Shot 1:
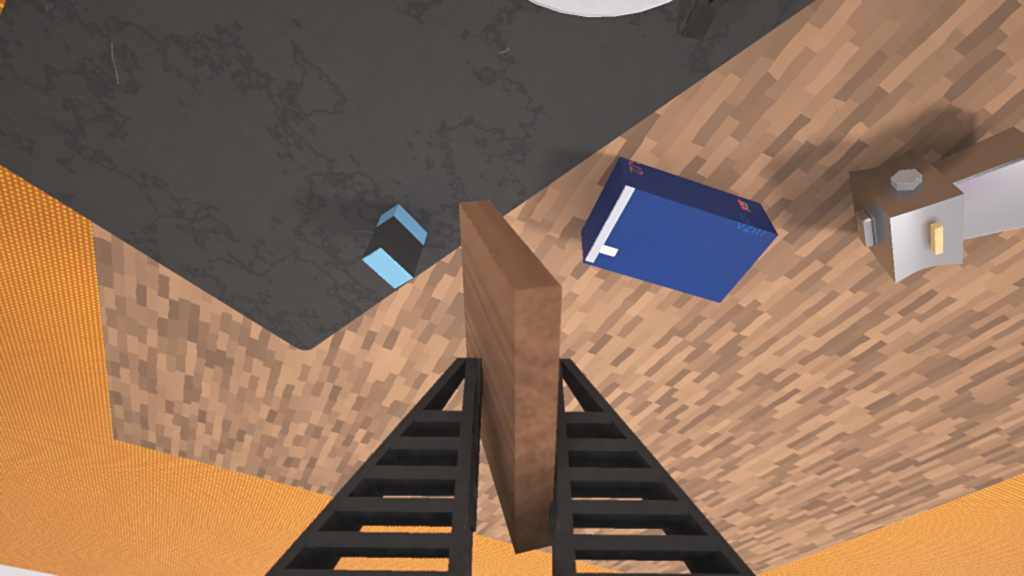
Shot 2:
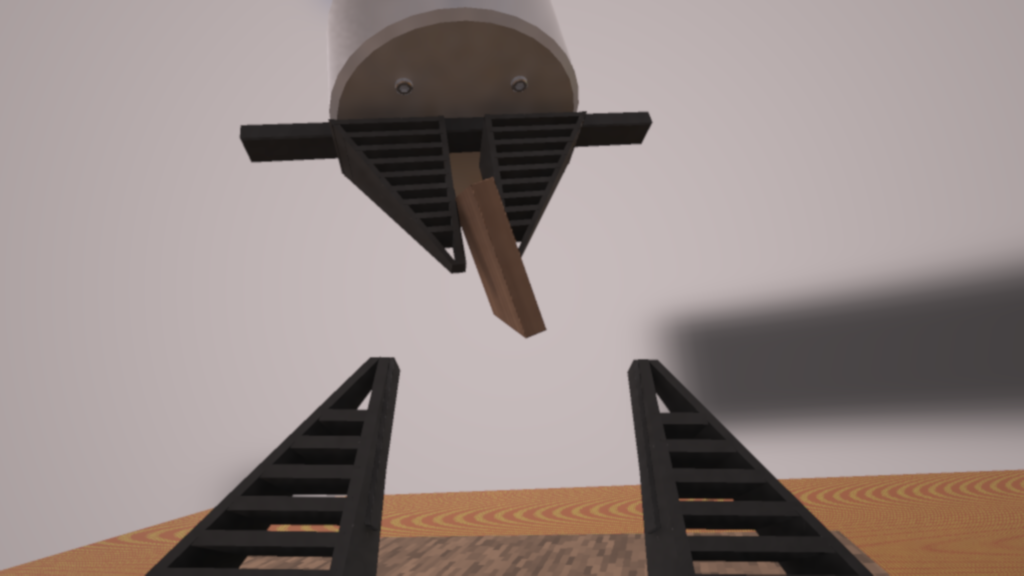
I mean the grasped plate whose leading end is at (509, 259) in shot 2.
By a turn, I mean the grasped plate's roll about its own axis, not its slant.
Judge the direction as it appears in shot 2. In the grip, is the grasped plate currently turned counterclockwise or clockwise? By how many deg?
counterclockwise, 15°
